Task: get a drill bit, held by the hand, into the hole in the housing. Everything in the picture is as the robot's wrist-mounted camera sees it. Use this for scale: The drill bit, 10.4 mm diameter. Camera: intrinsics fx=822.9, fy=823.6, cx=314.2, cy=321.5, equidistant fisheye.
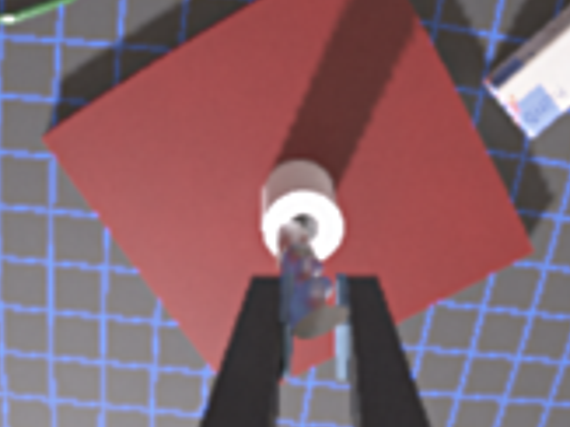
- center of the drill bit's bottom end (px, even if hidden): (290, 237)
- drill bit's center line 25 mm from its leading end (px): (294, 248)
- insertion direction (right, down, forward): [-0.06, -0.49, 0.87]
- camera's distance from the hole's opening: 27.6 cm
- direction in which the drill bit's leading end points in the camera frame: [-0.07, -0.23, 0.97]
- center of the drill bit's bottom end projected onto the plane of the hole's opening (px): (288, 215)
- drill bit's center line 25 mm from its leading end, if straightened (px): (293, 272)

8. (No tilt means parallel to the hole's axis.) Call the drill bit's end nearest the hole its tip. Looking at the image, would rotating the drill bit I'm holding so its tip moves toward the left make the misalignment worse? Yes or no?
Yes

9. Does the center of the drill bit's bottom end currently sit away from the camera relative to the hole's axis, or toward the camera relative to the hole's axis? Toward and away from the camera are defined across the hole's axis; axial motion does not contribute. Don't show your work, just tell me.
toward

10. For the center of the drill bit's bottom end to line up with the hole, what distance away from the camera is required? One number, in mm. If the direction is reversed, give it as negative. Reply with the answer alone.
+5

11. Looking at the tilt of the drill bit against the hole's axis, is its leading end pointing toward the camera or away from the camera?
away

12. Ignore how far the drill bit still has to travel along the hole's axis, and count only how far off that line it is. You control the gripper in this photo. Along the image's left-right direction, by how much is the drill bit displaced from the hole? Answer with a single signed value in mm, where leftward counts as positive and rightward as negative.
+4 mm

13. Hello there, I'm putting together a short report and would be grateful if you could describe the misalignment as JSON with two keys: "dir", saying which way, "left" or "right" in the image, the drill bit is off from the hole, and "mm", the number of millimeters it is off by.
{"dir": "left", "mm": 4}
